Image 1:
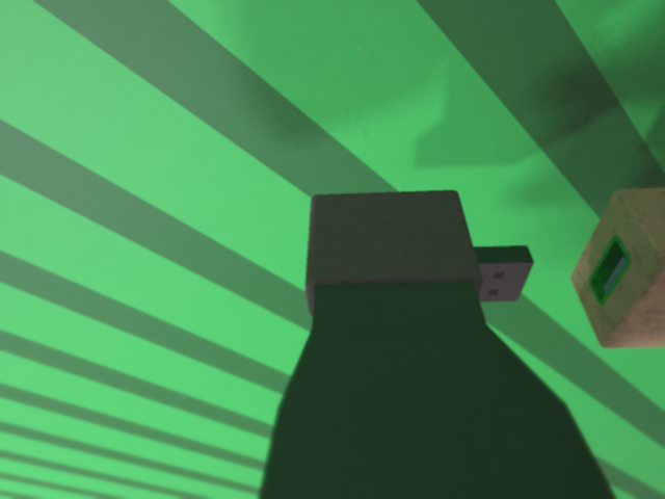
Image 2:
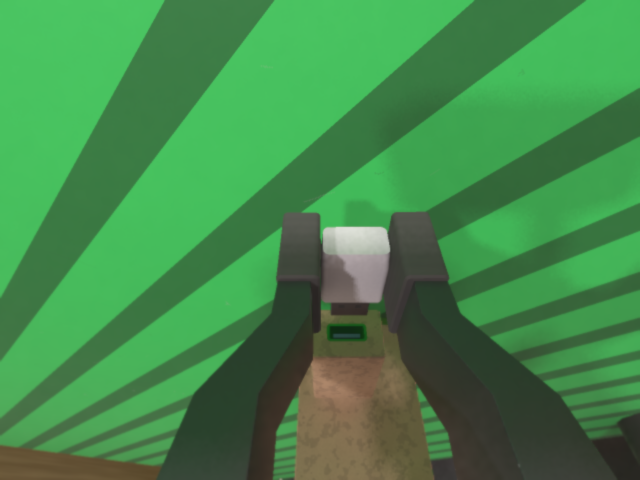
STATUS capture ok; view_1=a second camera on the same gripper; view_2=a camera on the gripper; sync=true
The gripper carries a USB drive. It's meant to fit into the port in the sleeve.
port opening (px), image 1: (608, 271)
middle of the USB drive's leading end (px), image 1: (523, 274)
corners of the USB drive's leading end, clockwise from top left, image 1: (527, 244), (535, 262), (518, 301), (512, 284)
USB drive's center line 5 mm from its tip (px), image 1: (496, 274)
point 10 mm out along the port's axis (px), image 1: (554, 273)
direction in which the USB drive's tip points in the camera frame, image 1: [1.00, -0.03, -0.05]
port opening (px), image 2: (346, 332)
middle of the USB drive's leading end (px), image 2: (348, 309)
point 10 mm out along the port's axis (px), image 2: (348, 318)
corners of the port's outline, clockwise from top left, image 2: (329, 325), (363, 325), (364, 338), (329, 338)
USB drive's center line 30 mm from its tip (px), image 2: (354, 250)
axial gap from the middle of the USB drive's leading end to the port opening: 15.9 mm
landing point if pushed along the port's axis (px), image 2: (346, 332)
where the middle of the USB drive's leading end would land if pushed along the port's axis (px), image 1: (607, 271)

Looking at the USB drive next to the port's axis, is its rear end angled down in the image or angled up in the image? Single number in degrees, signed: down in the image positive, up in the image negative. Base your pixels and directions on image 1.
0
